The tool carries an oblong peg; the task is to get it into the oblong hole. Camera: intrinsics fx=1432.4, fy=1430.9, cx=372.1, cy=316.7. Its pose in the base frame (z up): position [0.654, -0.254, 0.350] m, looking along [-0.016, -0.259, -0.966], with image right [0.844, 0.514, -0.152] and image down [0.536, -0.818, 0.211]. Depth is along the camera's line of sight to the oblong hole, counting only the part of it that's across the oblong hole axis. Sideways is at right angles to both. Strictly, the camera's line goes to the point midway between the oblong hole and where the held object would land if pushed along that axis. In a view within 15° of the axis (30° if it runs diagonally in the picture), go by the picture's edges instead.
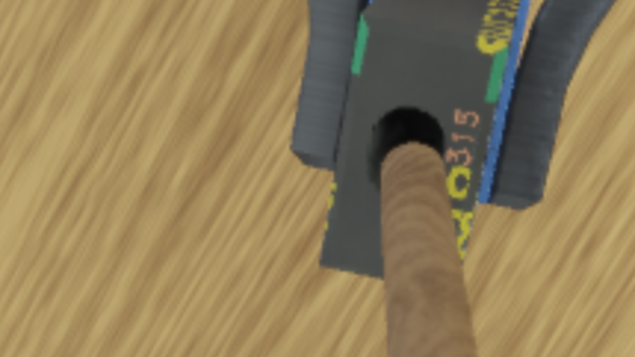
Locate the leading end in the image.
(412, 185)
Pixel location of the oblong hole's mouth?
(406, 154)
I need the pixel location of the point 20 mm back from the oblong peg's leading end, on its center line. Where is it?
(419, 244)
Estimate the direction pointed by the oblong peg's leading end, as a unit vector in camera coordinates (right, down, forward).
[-0.01, -0.41, 0.91]
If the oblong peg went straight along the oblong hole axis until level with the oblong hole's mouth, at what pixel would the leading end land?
(420, 166)
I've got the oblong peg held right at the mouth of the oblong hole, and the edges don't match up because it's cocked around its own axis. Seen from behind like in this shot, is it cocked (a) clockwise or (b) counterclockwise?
b
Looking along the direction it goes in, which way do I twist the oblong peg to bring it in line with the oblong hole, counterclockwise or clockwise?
Twist it 9° clockwise.
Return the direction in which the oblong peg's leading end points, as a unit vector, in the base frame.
[-0.24, 0.09, -0.97]
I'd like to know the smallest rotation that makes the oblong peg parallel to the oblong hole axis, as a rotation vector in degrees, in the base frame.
[3, -8, -1]
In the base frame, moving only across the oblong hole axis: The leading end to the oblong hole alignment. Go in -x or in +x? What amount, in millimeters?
2 mm -x
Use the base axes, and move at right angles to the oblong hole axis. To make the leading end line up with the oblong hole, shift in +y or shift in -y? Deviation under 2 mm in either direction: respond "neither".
neither
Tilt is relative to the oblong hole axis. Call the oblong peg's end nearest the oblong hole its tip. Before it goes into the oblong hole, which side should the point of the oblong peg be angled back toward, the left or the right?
It should be angled back toward the right.
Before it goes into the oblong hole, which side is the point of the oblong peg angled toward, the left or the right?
It's angled toward the left.
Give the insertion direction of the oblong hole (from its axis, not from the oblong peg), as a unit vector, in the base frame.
[-0.10, 0.14, -0.99]
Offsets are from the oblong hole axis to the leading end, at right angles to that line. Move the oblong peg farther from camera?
No
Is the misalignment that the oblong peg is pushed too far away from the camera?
Yes
